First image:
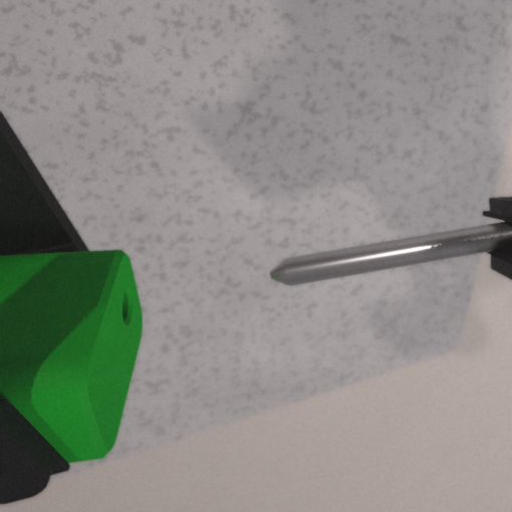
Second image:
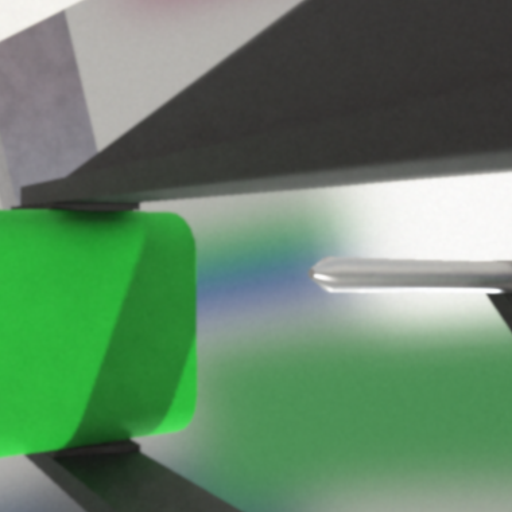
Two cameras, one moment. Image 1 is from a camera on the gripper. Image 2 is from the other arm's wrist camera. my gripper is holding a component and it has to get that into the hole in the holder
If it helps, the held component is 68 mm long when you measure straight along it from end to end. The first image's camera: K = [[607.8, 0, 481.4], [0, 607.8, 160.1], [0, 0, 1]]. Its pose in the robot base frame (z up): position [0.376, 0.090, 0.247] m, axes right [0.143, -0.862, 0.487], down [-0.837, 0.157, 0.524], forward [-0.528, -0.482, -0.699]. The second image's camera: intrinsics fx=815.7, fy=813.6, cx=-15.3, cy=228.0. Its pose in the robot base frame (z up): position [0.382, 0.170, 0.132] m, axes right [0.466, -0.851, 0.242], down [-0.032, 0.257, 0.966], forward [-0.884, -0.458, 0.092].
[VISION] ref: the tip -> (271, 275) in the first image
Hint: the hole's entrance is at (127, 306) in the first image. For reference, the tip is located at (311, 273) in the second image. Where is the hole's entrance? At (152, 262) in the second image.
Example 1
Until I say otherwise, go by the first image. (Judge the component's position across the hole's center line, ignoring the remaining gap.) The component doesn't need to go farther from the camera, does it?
Yes, it does.

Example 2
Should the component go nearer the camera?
No

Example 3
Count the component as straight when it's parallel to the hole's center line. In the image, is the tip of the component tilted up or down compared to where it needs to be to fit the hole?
down

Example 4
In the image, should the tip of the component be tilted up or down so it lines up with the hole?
up

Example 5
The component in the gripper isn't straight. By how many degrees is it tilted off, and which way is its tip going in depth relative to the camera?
9°, tip away from the camera

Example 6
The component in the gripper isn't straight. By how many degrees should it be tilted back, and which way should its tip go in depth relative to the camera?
9°, tip toward the camera

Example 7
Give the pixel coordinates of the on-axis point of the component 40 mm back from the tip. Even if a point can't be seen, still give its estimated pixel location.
(485, 238)

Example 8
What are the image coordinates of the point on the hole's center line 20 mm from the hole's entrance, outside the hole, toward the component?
(247, 297)

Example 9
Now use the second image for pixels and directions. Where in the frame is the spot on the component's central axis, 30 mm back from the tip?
(465, 276)

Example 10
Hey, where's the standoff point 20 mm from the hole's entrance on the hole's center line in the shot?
(253, 260)

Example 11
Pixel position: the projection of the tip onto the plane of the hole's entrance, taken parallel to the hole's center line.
(186, 278)

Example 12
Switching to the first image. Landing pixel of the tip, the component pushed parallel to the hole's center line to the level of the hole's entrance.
(118, 285)

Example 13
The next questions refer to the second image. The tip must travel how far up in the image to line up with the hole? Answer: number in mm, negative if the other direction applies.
2.3

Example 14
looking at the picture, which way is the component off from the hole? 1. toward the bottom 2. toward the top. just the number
1
